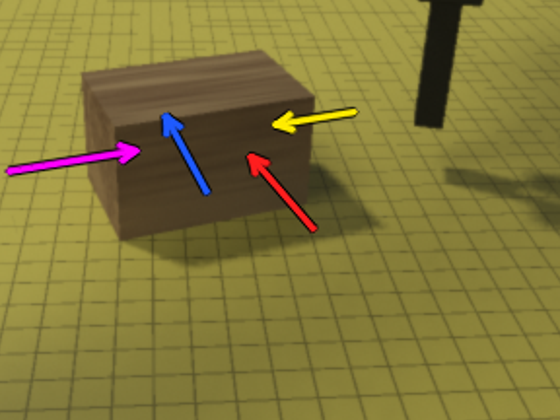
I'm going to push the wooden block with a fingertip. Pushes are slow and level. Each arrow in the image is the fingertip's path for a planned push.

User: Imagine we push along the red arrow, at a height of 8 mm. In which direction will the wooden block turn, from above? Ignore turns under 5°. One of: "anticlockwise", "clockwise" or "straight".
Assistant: anticlockwise
